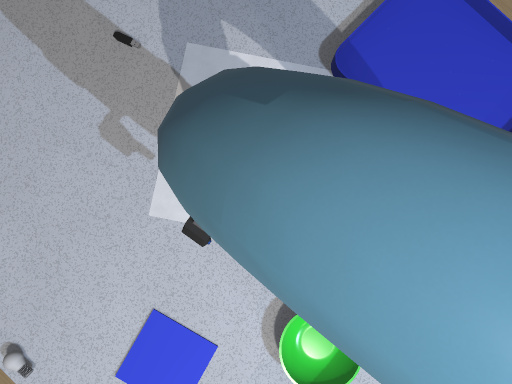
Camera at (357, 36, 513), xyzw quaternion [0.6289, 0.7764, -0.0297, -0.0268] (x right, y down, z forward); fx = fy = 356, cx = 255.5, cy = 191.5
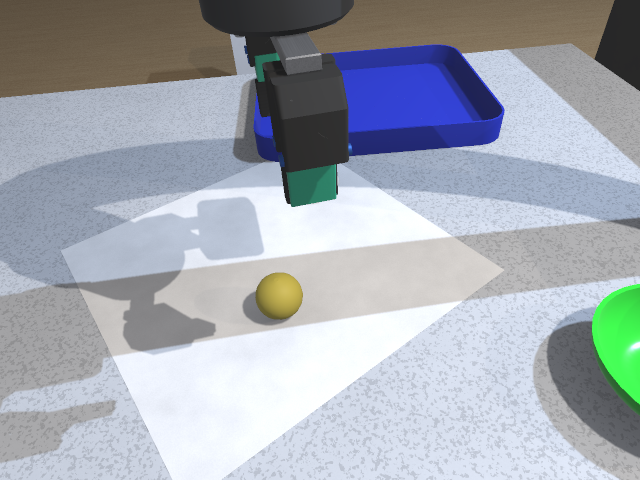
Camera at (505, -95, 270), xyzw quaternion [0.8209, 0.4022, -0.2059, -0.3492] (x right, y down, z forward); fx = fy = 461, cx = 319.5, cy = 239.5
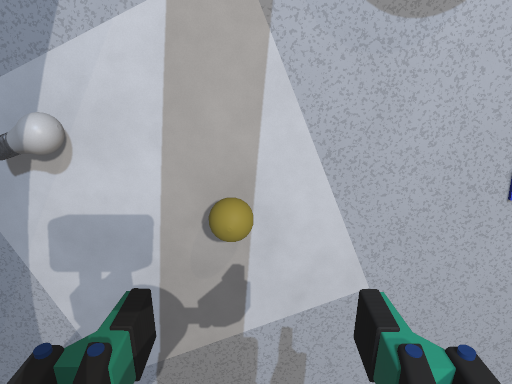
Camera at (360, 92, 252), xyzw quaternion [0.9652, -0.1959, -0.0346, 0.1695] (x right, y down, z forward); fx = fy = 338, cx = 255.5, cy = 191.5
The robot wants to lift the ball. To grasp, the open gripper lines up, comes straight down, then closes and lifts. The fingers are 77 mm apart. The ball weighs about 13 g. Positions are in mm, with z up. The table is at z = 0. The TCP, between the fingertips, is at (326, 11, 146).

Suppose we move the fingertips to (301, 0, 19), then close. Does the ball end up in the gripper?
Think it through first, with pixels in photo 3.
Open fingertips: (179, 220) and (281, 221)
Their height above the table: 19 mm
Way in: clear.
The fingers overlap it by 15 mm from their tips.
Width at the pads: 32 mm
Once gripped, the pads press on it about 10° from head-on.
Weight: about 13 g
Center of mass: (231, 219), 0 mm horizontally from the middle of where it's gripped
The pads can hold that.
Answer: Yes.

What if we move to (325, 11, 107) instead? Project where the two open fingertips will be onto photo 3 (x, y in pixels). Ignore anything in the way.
(176, 259) and (332, 259)

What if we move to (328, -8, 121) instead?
(193, 306) and (357, 307)

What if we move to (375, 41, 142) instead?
(240, 193) and (462, 194)

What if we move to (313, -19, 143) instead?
(164, 372) and (345, 372)

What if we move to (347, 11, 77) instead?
(222, 217) and (358, 218)

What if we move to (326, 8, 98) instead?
(183, 254) and (331, 255)

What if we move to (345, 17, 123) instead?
(202, 252) and (380, 252)
